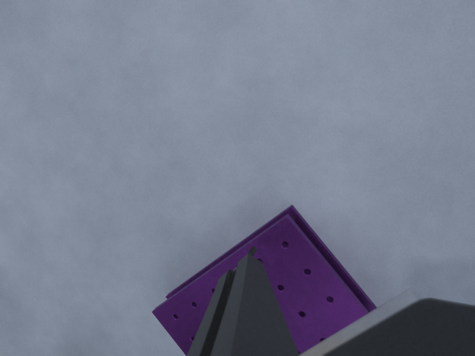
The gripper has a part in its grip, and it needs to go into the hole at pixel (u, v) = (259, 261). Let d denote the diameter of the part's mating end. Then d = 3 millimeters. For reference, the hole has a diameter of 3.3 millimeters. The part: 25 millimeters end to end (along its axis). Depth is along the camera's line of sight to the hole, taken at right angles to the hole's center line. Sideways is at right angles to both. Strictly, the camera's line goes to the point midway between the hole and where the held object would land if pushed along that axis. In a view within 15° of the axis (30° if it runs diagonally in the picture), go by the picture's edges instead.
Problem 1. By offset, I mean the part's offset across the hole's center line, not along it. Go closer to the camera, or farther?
Farther.
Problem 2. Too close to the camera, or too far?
Too close.
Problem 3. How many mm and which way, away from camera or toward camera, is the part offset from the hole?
9 mm toward the camera.
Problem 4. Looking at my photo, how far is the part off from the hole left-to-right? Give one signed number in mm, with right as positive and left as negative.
-5 mm
